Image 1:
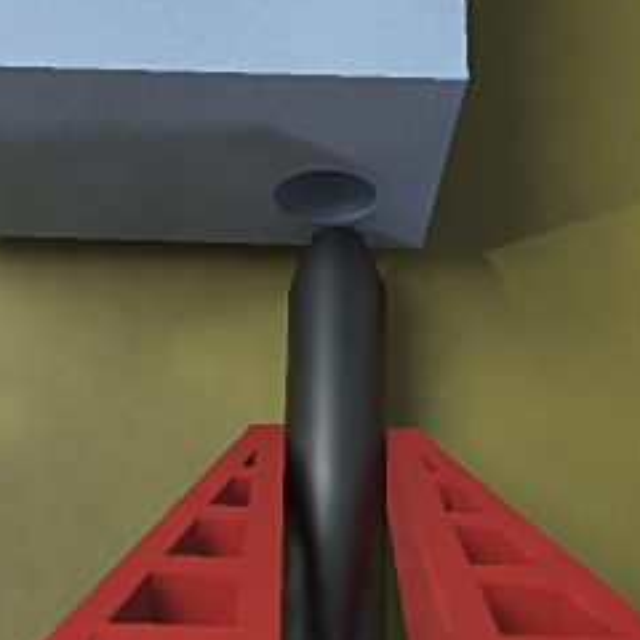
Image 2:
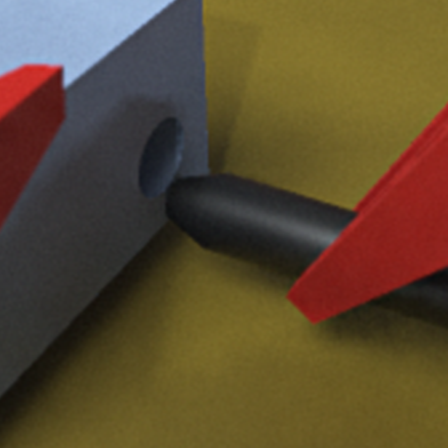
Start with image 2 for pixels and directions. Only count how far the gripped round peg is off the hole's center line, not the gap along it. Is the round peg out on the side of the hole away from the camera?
Yes
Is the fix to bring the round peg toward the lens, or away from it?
Toward the lens, 8 mm.
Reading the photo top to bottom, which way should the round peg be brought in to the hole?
Toward the top
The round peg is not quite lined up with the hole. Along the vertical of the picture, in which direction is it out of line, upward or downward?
Downward
